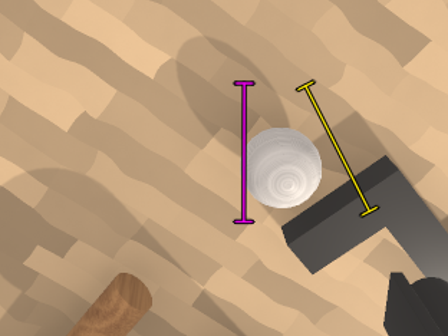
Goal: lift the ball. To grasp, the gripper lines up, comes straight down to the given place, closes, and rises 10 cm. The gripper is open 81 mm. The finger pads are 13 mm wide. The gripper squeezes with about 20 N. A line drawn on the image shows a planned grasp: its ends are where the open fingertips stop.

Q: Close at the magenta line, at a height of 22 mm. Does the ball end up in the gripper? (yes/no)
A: no
